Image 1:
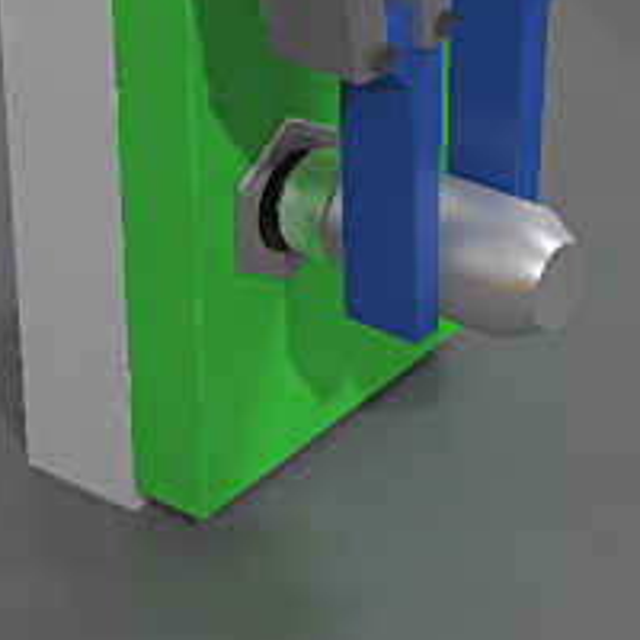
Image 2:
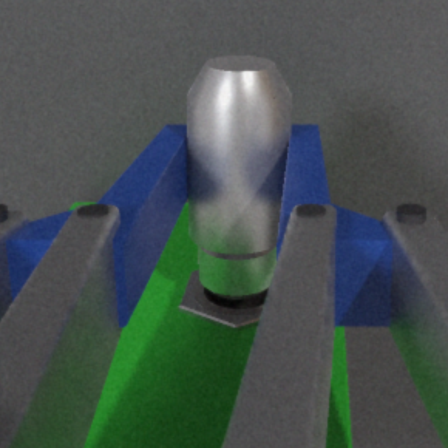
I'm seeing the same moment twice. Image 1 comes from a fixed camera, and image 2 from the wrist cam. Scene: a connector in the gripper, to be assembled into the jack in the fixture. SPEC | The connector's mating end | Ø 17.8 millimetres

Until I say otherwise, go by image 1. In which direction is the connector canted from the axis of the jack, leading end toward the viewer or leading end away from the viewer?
away
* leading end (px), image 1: (300, 195)
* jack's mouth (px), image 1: (290, 200)
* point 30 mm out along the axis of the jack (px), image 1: (435, 253)
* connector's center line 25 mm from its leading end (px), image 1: (419, 236)
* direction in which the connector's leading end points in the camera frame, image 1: [-0.77, -0.22, 0.60]
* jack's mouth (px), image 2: (242, 287)
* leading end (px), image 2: (238, 284)
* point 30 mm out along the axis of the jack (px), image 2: (241, 167)
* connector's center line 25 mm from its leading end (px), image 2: (239, 184)
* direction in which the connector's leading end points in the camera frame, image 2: [-0.04, 0.96, 0.28]
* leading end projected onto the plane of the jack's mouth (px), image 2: (238, 290)
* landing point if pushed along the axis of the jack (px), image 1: (294, 192)
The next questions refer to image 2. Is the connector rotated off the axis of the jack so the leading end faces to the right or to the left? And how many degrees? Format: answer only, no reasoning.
left, 1.3°
